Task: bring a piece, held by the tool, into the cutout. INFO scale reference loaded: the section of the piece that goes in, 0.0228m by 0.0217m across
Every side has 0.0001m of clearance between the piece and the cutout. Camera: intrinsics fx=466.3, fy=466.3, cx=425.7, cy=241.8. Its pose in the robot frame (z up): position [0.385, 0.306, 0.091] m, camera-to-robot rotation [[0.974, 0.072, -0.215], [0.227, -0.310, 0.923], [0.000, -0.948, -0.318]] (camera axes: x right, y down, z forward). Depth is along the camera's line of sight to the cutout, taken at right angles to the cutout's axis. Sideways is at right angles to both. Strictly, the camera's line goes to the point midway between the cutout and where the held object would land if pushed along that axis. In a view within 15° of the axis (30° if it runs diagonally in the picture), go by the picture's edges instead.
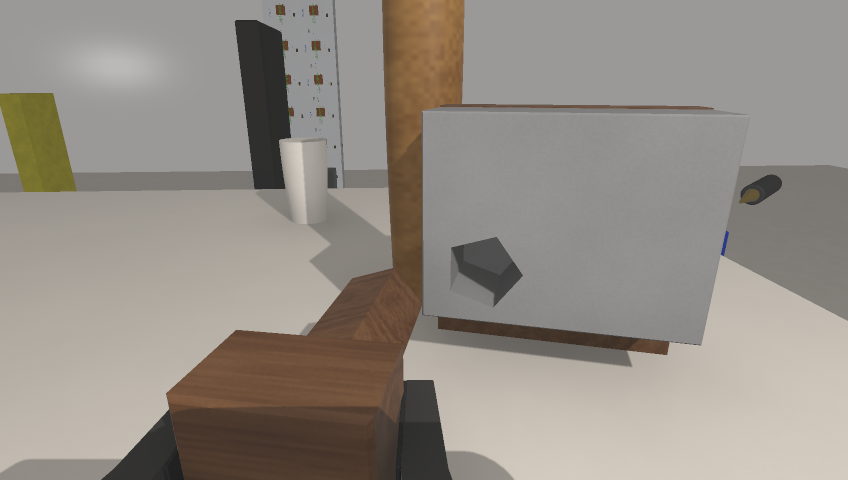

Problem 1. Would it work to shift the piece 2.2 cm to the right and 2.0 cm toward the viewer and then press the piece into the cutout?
Not yet. Swing the piece's tail end 4 degrees to the left, pivoting on its tip. Then make that move, and slide it straight in.

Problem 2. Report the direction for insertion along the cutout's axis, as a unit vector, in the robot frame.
[0.00, 1.00, 0.00]

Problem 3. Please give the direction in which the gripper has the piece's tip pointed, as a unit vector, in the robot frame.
[-0.07, 1.00, 0.00]

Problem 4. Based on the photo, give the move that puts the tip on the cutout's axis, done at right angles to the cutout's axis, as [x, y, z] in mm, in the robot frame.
[28.8, 0.0, 9.0]

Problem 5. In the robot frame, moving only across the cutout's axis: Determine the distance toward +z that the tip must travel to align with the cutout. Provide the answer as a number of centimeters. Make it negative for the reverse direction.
0.9

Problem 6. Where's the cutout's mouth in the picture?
(482, 272)

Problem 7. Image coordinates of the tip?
(383, 301)

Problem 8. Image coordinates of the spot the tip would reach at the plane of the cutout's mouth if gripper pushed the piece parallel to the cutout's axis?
(392, 290)

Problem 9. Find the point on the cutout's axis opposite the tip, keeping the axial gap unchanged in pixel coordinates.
(479, 283)

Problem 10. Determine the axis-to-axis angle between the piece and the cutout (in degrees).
4
